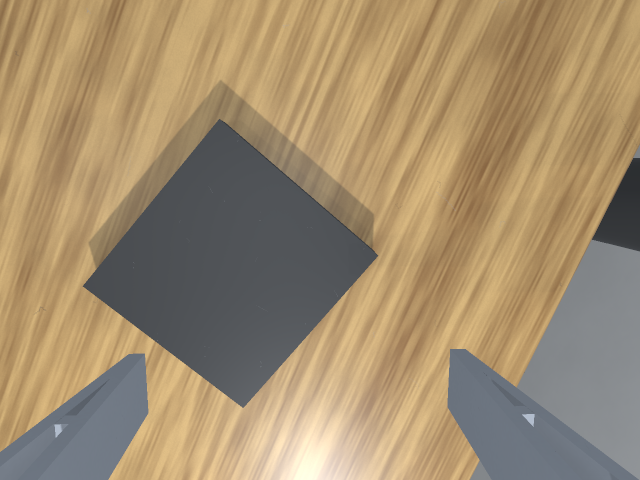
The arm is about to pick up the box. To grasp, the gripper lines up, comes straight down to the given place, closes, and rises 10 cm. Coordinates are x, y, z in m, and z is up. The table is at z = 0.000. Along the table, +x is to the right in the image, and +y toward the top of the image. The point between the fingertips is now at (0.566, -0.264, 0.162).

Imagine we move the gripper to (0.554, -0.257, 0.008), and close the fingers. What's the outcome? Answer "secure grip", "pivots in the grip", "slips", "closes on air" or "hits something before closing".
hits something before closing

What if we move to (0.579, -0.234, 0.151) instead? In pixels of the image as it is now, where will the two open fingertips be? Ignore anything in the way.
(206, 255) and (489, 254)

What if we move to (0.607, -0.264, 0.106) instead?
(309, 310) and (508, 308)
